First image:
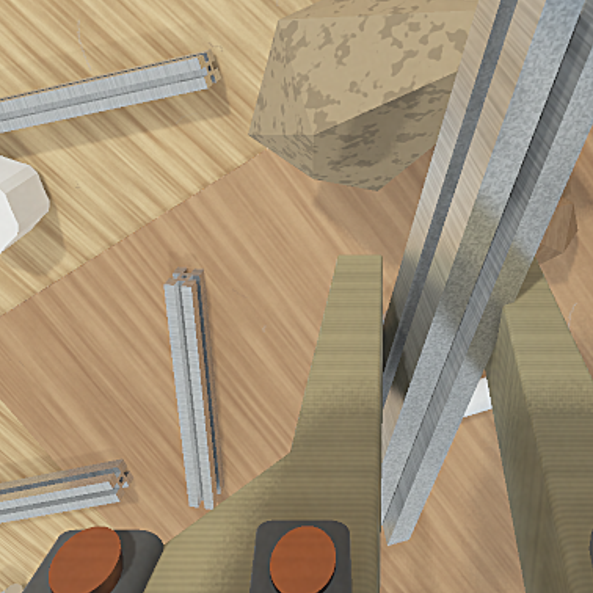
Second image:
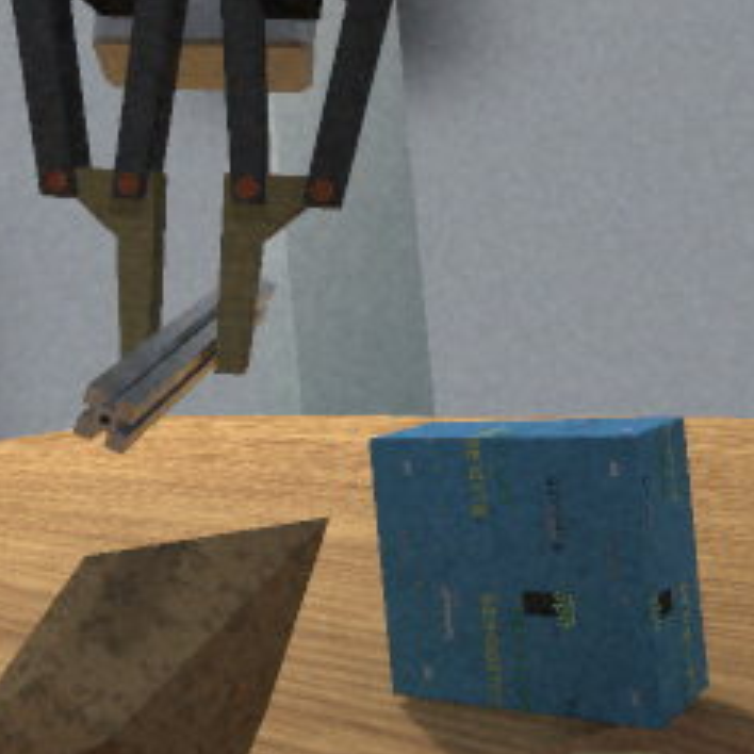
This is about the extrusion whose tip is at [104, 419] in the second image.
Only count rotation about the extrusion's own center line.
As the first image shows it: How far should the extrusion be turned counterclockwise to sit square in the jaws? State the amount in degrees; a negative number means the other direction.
-17
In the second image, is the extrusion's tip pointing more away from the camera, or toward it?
Toward
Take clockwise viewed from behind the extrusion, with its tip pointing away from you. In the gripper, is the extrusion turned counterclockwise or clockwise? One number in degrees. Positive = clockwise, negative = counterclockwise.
-17
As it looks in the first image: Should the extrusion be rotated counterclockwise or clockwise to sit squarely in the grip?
Clockwise
